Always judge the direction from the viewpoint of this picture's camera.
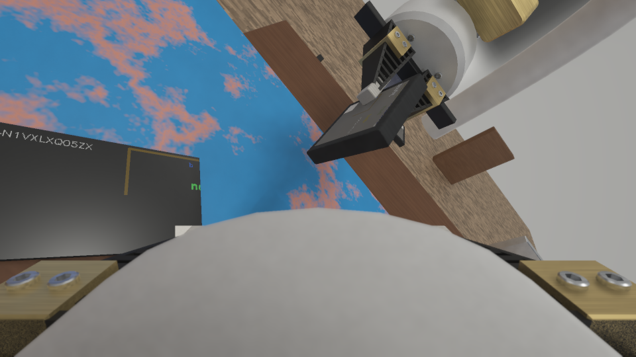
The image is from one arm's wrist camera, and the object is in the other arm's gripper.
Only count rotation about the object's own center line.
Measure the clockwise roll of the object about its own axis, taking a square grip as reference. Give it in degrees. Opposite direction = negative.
9
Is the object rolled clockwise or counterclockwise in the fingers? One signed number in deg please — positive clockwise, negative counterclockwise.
9
